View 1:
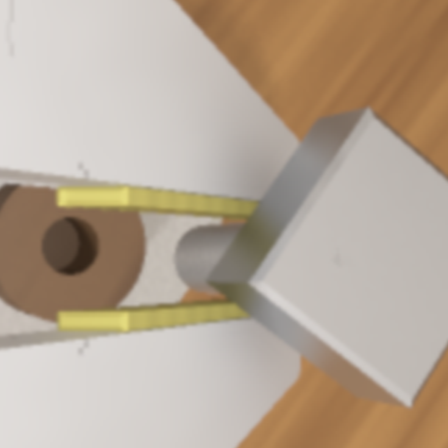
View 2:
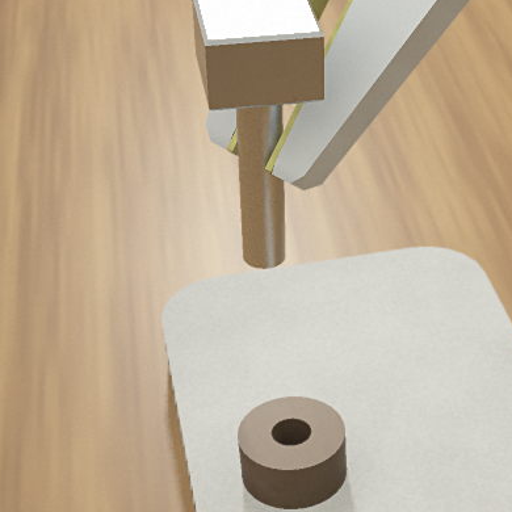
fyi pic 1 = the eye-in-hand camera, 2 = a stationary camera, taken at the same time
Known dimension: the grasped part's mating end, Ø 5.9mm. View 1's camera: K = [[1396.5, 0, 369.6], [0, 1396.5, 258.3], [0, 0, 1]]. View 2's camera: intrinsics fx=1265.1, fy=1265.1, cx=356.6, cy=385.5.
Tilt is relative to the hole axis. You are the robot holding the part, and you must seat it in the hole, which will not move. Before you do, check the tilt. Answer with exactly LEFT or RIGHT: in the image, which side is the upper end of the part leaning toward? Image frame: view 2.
RIGHT
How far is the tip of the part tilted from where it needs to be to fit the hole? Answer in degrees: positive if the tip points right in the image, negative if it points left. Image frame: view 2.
-2°
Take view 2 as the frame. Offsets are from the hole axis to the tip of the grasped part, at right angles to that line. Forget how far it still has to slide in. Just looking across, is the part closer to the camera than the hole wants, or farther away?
closer
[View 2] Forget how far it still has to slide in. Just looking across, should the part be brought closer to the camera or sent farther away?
farther away
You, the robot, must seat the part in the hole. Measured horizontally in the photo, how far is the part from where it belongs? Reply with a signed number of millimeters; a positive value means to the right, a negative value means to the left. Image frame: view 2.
-1.9 mm
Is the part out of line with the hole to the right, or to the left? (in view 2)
left
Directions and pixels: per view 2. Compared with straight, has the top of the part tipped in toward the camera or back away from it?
It has tipped 2 degrees in toward the camera.
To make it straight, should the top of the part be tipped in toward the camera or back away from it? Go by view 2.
It should be tipped 2 degrees back away from the camera.
